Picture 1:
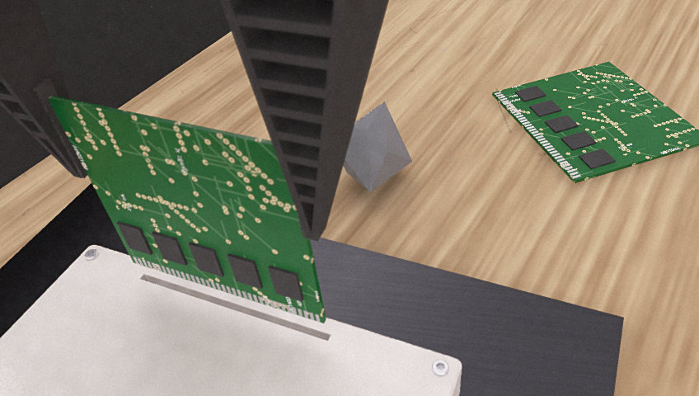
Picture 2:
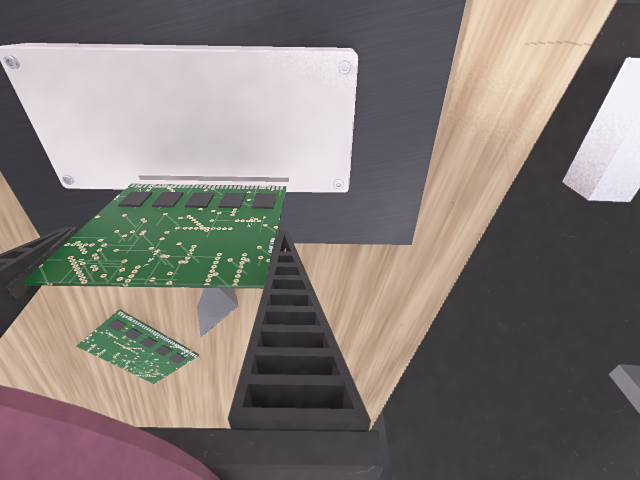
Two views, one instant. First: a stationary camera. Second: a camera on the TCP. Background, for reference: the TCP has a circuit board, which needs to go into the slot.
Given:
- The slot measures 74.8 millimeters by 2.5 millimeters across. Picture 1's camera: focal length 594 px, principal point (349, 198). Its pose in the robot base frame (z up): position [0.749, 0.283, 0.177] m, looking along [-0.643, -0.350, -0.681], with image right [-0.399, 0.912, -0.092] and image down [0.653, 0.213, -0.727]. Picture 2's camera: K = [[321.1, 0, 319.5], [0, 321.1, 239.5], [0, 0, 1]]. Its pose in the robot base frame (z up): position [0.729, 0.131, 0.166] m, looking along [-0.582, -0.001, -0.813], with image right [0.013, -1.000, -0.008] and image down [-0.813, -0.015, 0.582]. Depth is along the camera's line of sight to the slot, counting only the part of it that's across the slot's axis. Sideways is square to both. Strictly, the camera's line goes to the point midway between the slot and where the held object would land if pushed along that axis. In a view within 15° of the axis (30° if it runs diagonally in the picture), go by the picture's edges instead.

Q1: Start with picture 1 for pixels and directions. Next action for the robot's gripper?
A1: It's lined up and straight, so guide it straight in.
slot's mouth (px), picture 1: (229, 305)
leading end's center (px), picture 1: (223, 289)
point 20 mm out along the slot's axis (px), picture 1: (214, 266)
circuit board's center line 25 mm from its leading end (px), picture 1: (204, 237)
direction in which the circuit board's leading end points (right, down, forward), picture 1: [0.09, 0.73, 0.68]
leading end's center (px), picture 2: (209, 186)
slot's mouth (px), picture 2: (214, 178)
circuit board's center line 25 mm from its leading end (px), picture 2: (191, 212)
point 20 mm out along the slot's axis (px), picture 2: (201, 197)
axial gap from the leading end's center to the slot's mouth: 8.3 mm
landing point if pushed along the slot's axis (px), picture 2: (214, 178)
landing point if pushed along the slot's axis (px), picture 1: (229, 305)
